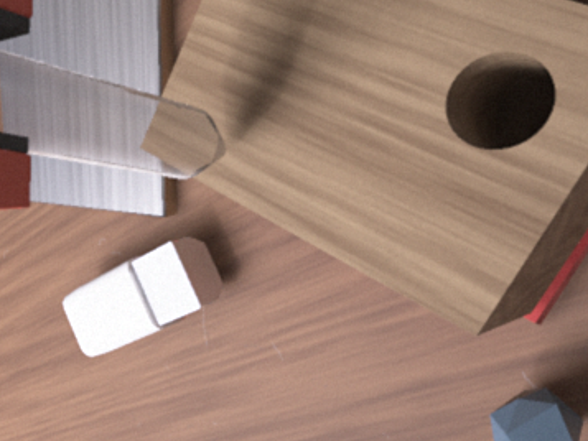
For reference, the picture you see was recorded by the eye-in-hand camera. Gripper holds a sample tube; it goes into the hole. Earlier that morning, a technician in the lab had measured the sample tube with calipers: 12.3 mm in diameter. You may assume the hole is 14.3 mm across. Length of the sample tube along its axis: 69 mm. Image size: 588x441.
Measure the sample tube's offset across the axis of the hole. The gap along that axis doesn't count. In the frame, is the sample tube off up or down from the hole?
down
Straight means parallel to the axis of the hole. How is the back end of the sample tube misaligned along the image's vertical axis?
Tilted up
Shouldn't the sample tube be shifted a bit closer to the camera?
Yes
